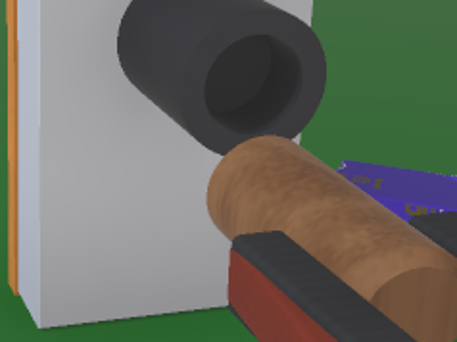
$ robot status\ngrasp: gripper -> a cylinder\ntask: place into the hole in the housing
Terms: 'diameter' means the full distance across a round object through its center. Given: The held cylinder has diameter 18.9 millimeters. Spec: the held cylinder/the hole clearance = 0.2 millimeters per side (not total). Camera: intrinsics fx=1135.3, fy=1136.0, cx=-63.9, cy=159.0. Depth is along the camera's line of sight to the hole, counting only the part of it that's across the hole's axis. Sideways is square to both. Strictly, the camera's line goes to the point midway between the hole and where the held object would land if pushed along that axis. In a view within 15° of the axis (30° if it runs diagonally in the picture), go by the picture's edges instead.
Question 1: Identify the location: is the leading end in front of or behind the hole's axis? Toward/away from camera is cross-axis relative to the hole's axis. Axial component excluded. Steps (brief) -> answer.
Leading end at (255, 185), hole at (253, 85)
Gap along the axis ≈ 24.8 mm
Pushed straight in, it lands at (197, 135)
Its miss has a component of 12.8 px toward the viewer
Scale that way ≈ 4.71 px/mm
Offset = 12.8 / 4.71 = 2.7 mm
So: In front

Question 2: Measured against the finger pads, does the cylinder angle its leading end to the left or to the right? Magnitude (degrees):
0°
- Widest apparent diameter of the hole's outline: 107 px
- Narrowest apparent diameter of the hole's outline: 90 px
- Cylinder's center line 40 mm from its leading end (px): (387, 297)
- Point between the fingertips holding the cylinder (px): (342, 260)
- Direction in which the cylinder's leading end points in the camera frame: [-0.18, -0.35, 0.92]
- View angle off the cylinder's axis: 34°
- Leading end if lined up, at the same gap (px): (319, 129)
